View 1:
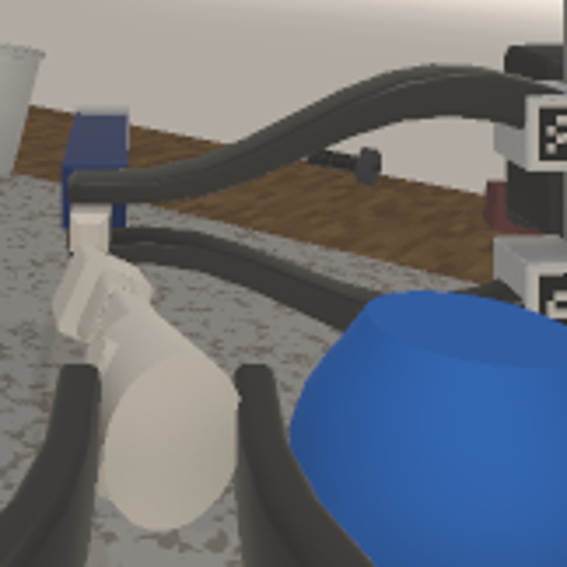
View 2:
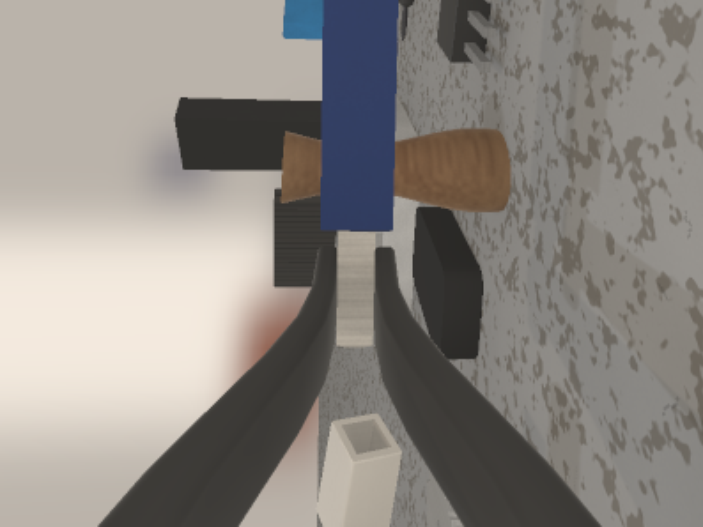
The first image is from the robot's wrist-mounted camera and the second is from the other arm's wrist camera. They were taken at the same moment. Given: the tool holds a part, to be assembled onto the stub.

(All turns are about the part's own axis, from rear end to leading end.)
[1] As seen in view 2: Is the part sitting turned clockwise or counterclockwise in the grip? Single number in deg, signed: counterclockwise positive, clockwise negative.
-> 24

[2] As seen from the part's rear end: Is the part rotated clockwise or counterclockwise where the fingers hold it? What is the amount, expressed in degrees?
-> 24 degrees clockwise

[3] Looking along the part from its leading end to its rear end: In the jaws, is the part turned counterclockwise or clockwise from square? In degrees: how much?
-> 24 degrees counterclockwise

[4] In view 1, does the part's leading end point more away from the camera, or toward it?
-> away
